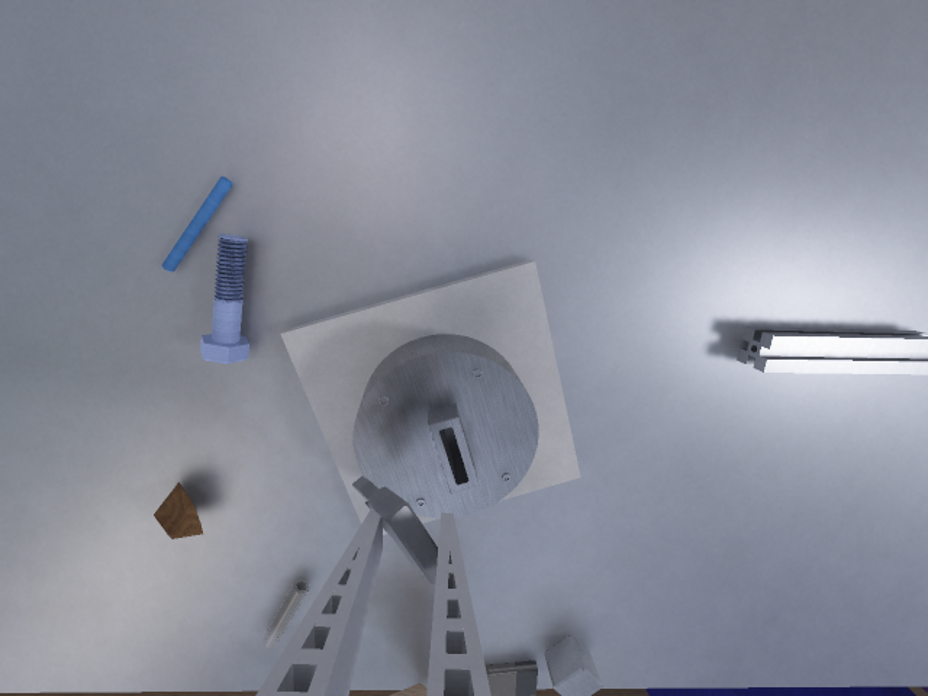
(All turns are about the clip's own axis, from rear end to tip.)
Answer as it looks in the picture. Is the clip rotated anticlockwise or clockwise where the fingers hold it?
anticlockwise

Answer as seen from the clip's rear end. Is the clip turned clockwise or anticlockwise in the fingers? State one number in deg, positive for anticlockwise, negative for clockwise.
36
